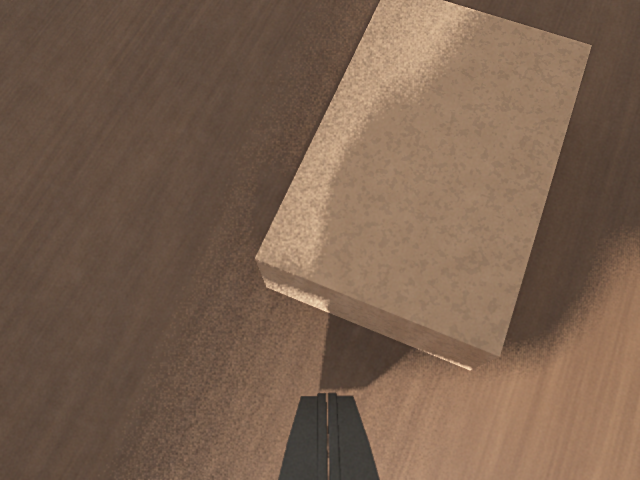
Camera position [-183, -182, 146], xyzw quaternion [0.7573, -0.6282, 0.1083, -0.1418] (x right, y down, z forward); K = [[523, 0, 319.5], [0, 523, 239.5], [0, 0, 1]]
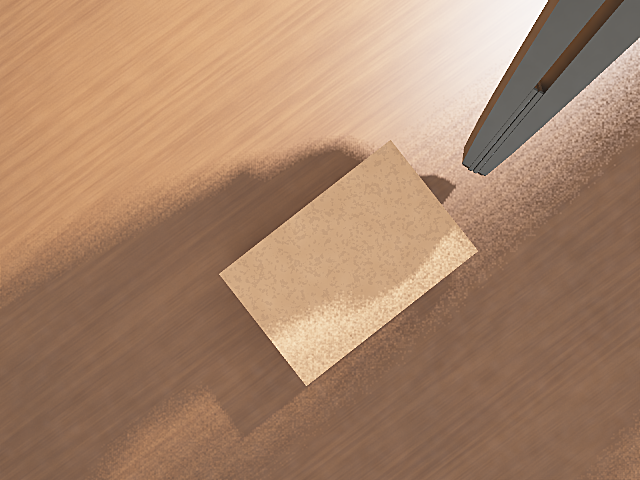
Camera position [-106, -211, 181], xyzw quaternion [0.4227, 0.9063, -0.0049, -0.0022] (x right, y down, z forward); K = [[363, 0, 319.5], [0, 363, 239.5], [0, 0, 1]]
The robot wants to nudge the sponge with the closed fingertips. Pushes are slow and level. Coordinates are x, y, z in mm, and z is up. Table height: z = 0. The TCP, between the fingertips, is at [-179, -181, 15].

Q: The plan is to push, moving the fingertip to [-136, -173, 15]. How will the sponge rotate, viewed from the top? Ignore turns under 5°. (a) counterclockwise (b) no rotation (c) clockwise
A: c

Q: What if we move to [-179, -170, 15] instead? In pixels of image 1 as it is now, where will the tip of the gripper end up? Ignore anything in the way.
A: [280, 408]
